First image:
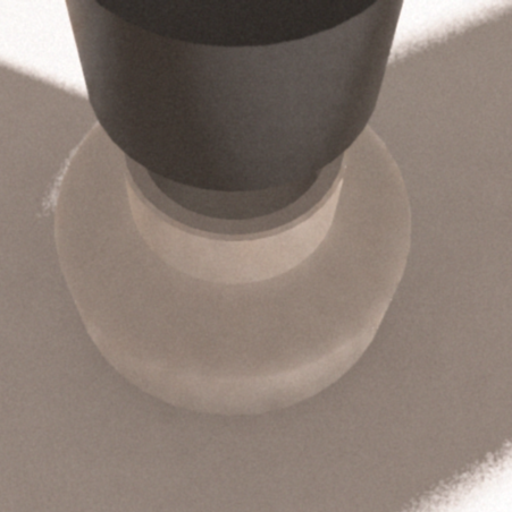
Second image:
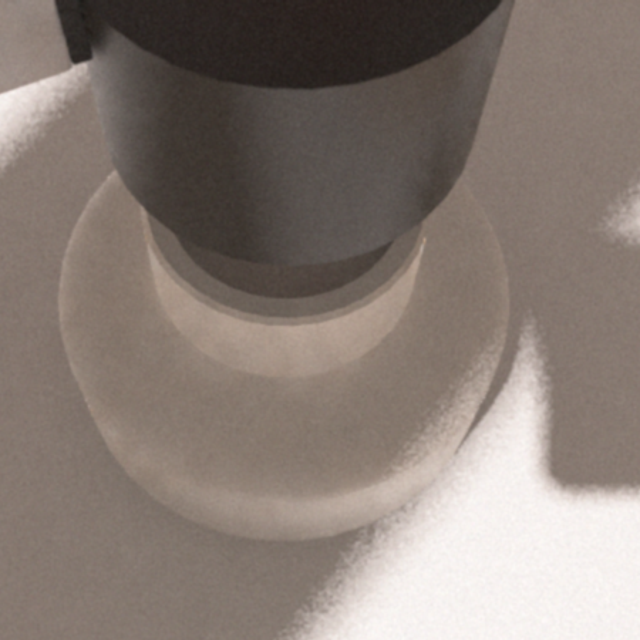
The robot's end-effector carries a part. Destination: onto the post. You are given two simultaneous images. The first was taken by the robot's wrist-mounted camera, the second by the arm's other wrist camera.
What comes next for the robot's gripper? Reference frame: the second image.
It's lined up and straight, so guide it straight on.
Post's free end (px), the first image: (234, 136)
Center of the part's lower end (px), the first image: (233, 65)
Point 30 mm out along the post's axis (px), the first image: (235, 14)
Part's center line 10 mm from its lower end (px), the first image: (233, 19)
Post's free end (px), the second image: (285, 192)
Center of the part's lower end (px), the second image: (289, 103)
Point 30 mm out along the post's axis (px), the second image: (288, 42)
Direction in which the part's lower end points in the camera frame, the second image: [-0.01, 0.36, 0.93]
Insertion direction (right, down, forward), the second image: [-0.01, 0.36, 0.93]
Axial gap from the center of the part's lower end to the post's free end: 19 mm
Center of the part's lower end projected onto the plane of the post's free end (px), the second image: (287, 191)
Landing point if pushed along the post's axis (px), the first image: (232, 137)
